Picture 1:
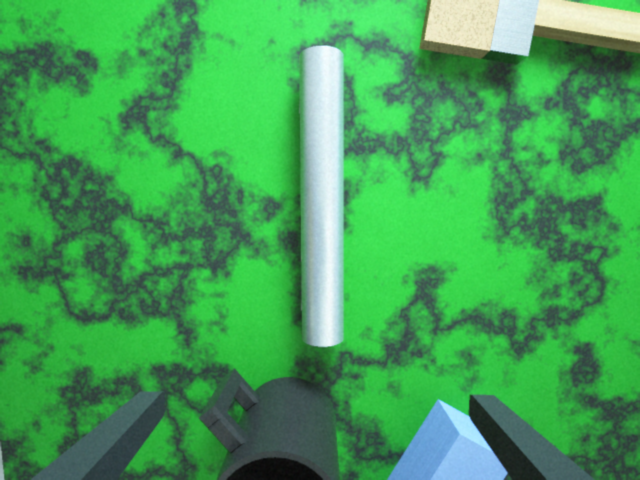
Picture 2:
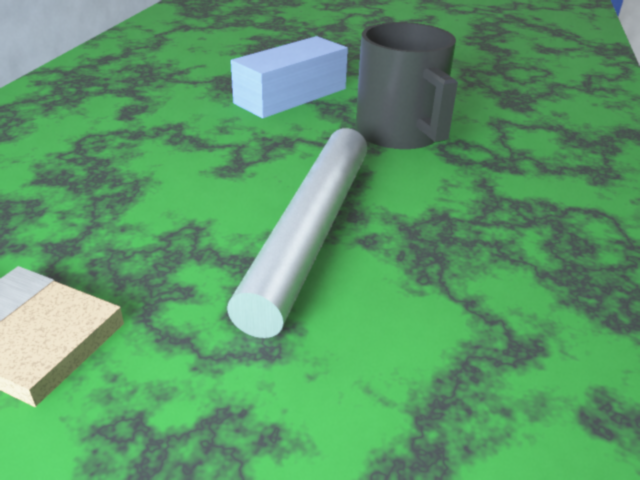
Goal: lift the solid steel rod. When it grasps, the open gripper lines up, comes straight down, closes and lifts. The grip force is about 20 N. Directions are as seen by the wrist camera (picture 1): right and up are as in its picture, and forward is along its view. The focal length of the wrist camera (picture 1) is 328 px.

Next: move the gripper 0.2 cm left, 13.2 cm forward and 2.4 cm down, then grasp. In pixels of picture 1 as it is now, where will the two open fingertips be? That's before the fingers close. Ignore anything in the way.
(246, 346) and (385, 347)

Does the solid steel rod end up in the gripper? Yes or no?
No
